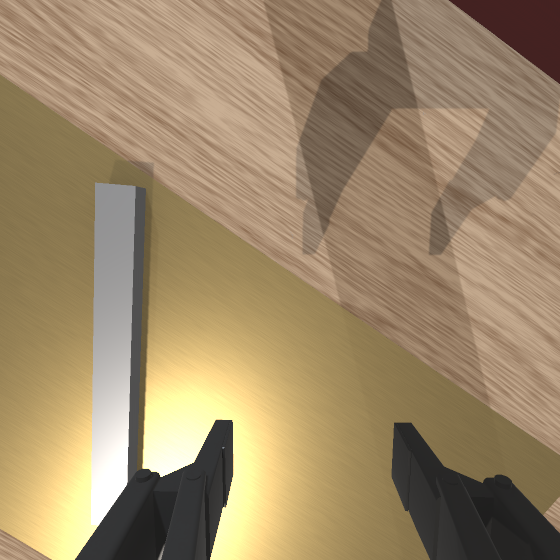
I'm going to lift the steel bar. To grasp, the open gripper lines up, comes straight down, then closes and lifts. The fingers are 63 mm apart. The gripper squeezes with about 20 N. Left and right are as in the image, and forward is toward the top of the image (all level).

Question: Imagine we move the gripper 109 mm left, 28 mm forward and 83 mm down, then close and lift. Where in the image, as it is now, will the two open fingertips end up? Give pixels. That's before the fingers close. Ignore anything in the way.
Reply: (72, 323) and (176, 324)

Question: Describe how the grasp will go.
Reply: It's held firmly, and lifts cleanly.
